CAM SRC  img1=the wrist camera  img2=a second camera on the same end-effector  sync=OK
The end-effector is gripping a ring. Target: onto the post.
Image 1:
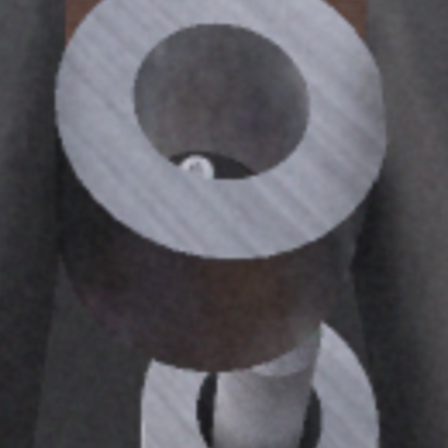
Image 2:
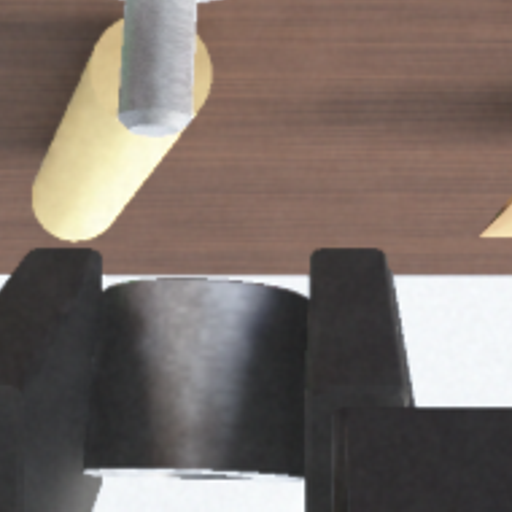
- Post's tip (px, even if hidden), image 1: [273, 319]
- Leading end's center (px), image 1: [203, 222]
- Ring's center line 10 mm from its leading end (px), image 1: [213, 153]
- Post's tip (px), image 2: [154, 131]
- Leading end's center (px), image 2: [206, 296]
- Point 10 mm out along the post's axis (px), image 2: [149, 223]
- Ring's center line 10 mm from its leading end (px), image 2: [199, 399]
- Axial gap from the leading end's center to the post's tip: 17.8 mm
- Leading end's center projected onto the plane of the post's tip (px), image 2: [212, 127]
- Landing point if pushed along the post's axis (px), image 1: [195, 331]
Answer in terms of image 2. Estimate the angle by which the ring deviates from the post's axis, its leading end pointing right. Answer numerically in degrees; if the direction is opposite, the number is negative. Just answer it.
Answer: +1.8
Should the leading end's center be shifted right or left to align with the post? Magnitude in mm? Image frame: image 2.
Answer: 6.4 mm left
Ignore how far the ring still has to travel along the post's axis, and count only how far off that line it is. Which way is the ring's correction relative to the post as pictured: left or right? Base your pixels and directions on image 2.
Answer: Left
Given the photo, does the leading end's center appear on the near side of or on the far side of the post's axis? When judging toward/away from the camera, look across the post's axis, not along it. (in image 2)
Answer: Near side
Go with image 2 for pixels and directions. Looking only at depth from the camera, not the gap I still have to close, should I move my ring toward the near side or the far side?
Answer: Toward the far side.
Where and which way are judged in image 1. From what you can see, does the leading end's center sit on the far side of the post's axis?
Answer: No
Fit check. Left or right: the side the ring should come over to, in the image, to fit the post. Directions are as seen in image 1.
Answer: Right
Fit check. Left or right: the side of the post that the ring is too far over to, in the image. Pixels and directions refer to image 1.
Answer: Left
